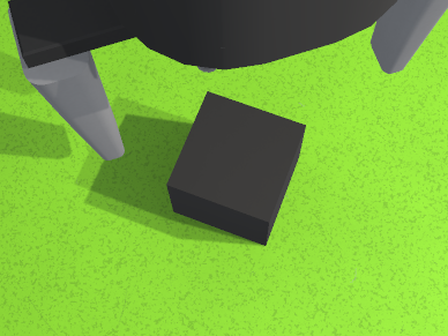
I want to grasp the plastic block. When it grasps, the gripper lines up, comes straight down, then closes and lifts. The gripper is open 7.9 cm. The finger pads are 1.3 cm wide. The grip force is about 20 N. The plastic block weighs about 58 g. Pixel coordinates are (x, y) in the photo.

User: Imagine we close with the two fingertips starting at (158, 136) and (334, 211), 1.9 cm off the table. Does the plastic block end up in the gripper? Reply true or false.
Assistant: true
